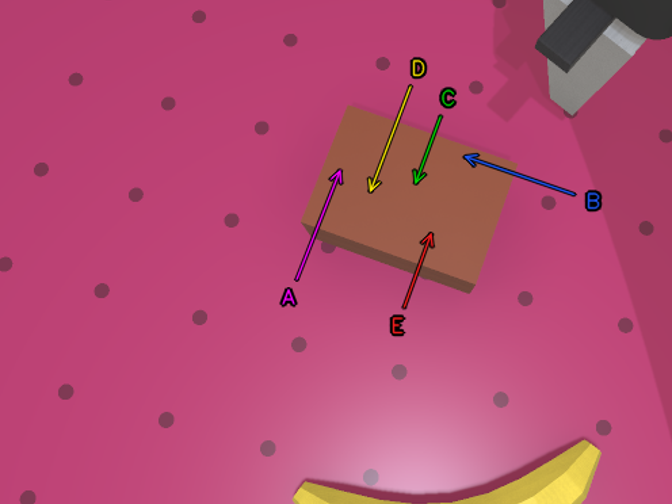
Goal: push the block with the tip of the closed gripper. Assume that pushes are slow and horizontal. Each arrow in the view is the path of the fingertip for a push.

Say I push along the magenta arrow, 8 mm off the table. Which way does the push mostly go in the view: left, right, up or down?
up

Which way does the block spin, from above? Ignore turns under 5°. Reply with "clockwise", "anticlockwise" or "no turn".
clockwise
